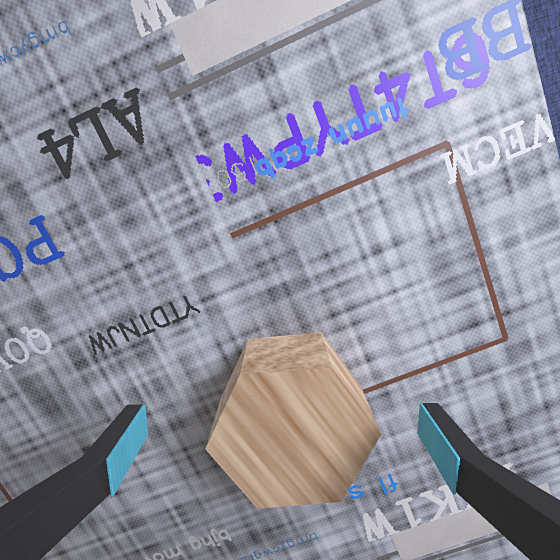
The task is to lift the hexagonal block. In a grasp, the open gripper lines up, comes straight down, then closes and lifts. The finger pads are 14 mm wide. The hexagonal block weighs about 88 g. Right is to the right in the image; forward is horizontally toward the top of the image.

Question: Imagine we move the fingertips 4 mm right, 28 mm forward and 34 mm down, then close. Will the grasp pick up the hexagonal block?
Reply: No.

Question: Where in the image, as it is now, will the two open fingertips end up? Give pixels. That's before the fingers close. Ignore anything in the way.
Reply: (175, 323) and (404, 322)
